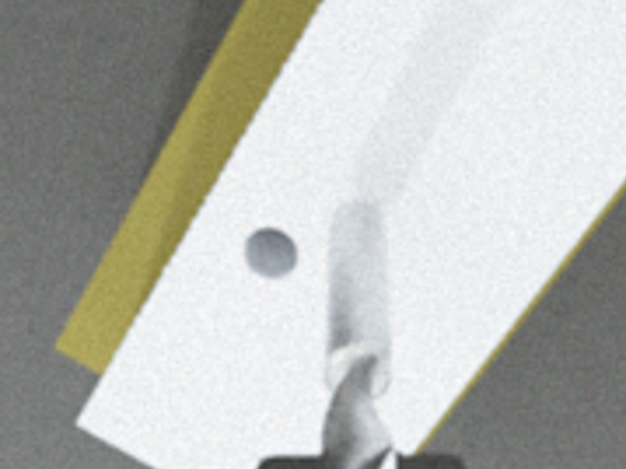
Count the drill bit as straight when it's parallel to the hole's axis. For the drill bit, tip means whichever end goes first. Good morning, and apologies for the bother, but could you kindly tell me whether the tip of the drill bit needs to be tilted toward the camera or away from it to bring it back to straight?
Away
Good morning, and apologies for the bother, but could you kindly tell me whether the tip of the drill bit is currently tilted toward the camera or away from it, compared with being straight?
Toward
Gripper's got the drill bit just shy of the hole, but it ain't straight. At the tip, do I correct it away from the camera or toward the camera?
Away
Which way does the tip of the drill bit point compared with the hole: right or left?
Left
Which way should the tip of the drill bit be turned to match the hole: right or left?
Right
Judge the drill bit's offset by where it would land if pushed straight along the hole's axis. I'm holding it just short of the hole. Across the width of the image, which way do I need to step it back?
To the left.
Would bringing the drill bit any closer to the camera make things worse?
Yes
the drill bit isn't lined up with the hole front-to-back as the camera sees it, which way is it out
forward, toward the camera
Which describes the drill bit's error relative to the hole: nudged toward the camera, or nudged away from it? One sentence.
It's nudged toward the camera.
